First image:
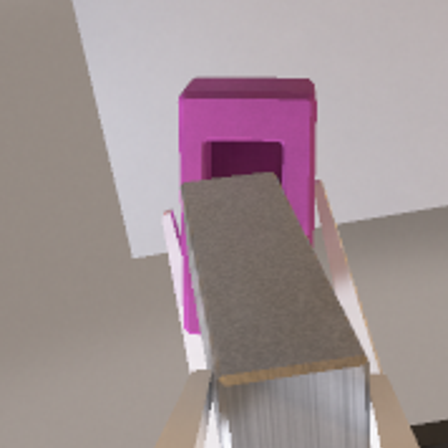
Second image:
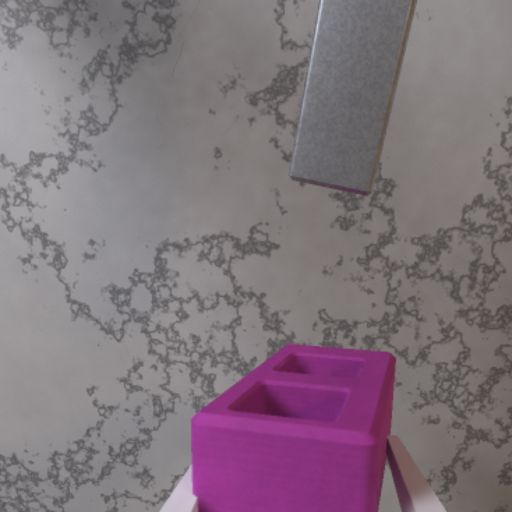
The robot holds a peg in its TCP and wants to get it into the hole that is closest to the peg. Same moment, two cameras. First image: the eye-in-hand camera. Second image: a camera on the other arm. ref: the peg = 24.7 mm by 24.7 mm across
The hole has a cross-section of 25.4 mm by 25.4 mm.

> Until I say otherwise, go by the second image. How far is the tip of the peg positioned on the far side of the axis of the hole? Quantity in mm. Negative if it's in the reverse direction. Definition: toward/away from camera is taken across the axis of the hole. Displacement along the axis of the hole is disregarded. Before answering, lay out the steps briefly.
The second image: tip at (332, 188), hole at (321, 363)
The first image: tip at (231, 220), hole at (243, 179)
Let g be the gap along the axis, d the offset away from the second image's camera, and s the offset to the right in the second image
s ≈ 1.0 mm
In the second image it looks 55.5 mm out along the axis: 0.97 g + 0.25 d = 55.5
In the first image it looks 10.9 mm out along the axis: 0.27 g - 0.89 d - 0.37 s = 10.9
Solving: g = 56.1 mm, d = 4.4 mm
Final answer: 4.4
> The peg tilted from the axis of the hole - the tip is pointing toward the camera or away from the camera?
Away
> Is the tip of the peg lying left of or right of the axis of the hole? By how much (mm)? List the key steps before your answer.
Tip at (332, 188), hole at (321, 363)
Gap along the axis ≈ 56.2 mm
Pushed straight in, it lands at (324, 360)
Its miss has a component of 3.0 px right
Scale that way ≈ 2.97 px/mm
Offset = 3.0 / 2.97 = 1.0 mm
Final answer: 1.0 mm right
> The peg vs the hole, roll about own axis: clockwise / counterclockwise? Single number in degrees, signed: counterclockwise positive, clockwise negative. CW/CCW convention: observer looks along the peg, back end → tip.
5
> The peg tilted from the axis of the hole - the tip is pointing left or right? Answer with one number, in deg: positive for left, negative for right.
10
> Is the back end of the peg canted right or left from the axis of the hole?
Right
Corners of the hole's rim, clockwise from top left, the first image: (203, 141), (282, 142), (281, 217), (205, 216)
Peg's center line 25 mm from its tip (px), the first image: (244, 259)
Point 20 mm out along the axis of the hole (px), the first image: (239, 197)
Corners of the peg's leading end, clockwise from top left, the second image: (291, 180), (303, 182), (367, 195), (365, 195)
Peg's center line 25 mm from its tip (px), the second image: (350, 101)
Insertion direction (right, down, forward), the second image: [-0.03, 0.97, 0.22]
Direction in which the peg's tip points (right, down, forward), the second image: [-0.19, 0.93, 0.32]
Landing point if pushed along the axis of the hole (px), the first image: (243, 166)
